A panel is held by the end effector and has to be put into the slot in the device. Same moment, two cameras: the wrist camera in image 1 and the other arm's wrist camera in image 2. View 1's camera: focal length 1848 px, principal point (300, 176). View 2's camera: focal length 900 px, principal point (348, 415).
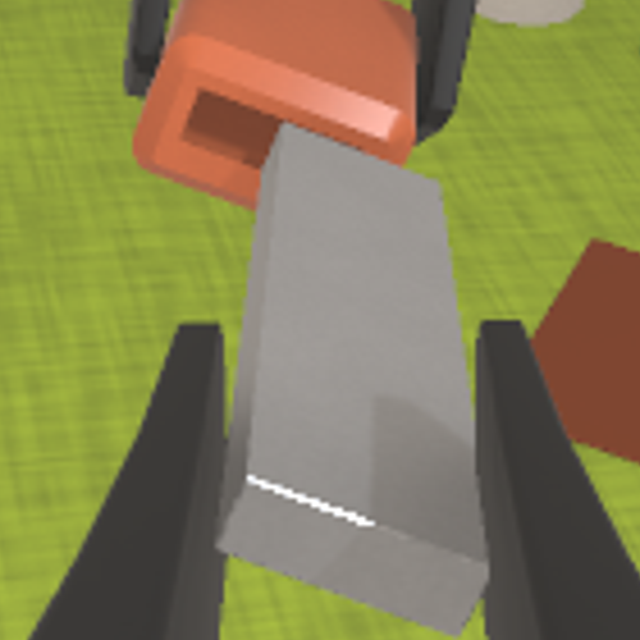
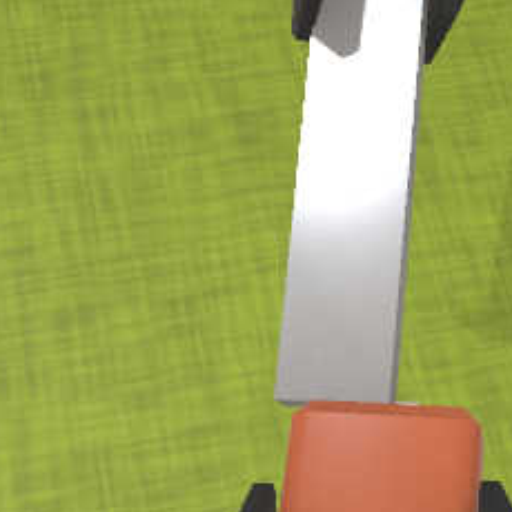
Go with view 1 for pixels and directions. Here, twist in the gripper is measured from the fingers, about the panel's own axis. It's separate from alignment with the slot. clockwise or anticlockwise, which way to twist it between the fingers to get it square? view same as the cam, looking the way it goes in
anticlockwise

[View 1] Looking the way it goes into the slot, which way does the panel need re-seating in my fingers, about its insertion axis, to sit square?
Counterclockwise

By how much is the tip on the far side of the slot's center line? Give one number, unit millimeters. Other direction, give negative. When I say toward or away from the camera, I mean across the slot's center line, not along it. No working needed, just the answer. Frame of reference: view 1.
1.9

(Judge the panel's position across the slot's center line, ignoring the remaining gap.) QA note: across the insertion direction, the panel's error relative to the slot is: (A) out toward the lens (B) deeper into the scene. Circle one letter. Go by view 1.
B

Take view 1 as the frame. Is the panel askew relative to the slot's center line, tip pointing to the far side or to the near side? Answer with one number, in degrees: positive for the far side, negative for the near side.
8

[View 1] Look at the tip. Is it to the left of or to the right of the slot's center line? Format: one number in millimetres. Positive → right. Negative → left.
8.0
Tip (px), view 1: (350, 176)
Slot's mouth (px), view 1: (271, 144)
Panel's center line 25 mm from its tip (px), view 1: (351, 275)
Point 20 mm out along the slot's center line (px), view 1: (253, 245)
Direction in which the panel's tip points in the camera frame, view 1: [0.02, -0.33, 0.94]
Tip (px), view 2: (334, 406)
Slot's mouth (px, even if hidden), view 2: (392, 413)
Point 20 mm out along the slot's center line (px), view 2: (405, 282)
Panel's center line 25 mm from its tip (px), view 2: (350, 237)
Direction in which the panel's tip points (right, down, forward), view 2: [-0.09, 0.99, -0.14]
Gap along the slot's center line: 0.6 mm
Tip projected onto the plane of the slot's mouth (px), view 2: (334, 410)
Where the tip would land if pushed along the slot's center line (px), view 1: (350, 173)

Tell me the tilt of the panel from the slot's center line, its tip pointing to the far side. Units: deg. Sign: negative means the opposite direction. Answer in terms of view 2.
8

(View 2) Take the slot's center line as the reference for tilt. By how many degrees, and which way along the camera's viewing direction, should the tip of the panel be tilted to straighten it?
8° toward the camera

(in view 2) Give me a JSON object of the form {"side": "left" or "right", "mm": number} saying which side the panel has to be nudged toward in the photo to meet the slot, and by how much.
{"side": "right", "mm": 8.1}
